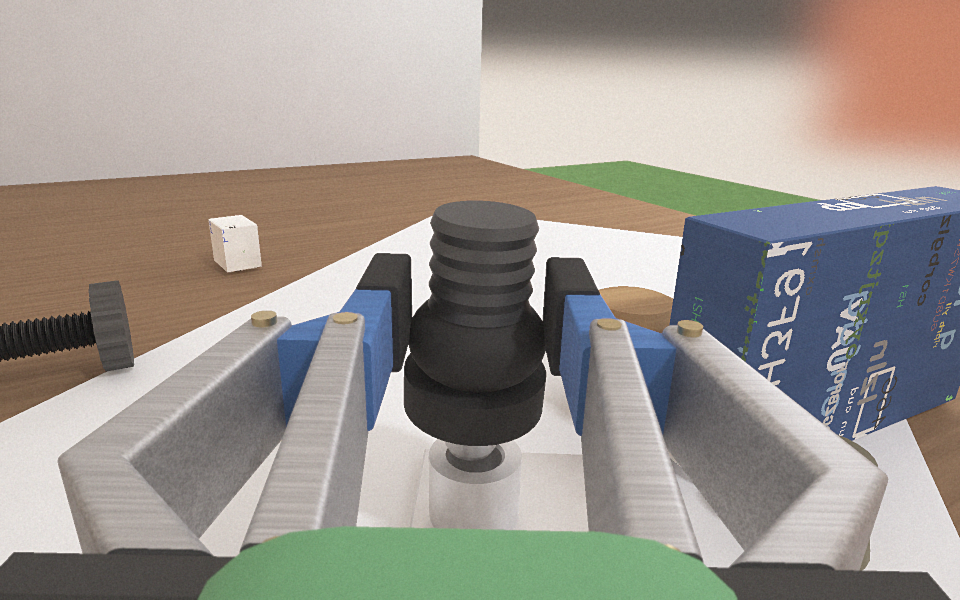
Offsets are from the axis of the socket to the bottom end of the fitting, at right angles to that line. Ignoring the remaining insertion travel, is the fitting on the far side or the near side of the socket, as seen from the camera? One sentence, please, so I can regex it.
It is on the far side.
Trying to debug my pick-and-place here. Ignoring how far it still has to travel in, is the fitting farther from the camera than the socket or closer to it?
Farther
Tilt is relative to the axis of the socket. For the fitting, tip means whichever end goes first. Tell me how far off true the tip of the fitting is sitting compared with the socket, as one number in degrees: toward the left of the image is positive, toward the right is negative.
2.1°
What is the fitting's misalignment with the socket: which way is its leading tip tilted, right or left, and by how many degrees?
Left, 2.1 degrees
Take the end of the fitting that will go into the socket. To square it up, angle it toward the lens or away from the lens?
Toward the lens
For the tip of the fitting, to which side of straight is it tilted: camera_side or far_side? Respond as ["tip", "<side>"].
["tip", "far_side"]
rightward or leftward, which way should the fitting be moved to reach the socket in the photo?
rightward
